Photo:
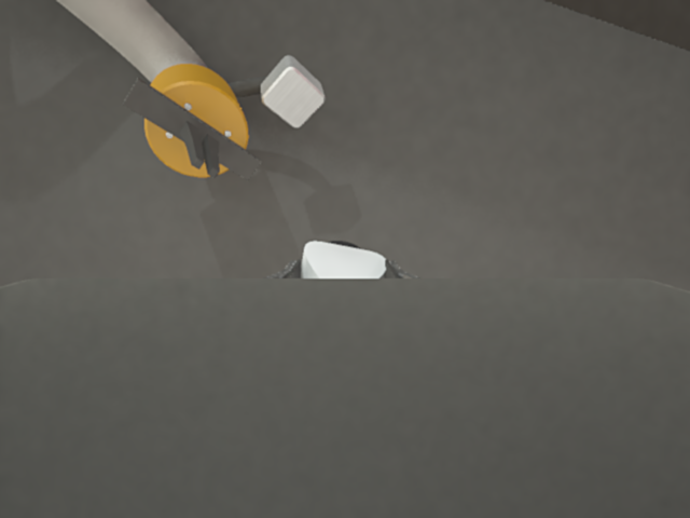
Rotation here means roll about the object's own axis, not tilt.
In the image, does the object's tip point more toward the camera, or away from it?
away
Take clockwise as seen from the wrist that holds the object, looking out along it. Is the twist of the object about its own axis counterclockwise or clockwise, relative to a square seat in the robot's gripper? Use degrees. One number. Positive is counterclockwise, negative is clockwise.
-11
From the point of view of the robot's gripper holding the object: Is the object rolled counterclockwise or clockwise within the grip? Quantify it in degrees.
11 degrees clockwise
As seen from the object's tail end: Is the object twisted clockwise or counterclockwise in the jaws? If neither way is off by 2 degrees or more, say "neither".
clockwise
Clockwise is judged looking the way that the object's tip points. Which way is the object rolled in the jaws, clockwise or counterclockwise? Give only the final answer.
clockwise
